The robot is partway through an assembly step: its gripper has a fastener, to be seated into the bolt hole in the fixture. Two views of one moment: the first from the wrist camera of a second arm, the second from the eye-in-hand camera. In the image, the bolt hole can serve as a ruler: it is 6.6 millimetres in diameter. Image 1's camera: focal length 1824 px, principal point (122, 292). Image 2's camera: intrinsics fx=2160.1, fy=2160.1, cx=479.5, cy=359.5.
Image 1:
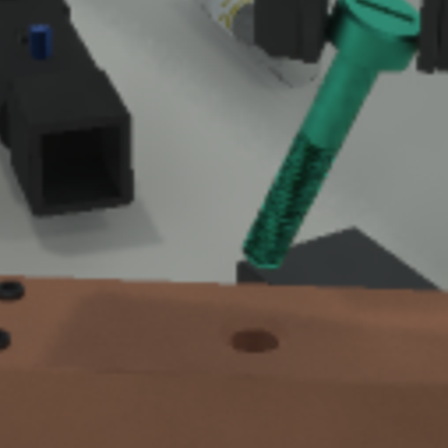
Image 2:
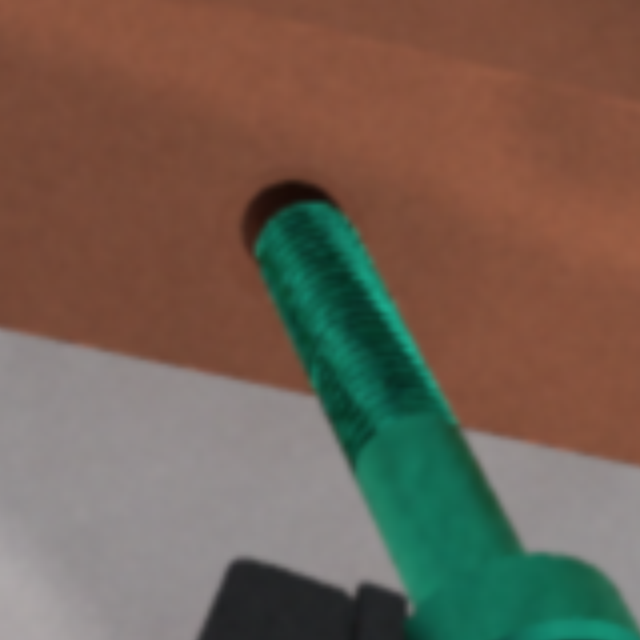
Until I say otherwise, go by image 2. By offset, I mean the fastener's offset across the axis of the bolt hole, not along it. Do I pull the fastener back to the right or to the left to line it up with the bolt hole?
left
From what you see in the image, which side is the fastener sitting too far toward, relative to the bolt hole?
The right
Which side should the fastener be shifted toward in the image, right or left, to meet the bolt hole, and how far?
Left, 0.8 mm
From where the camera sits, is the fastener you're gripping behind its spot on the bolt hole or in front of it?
In front
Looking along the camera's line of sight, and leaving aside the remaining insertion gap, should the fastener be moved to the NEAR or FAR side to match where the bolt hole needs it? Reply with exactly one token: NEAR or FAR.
FAR
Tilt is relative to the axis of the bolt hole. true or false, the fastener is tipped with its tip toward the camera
true
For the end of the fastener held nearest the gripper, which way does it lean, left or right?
right
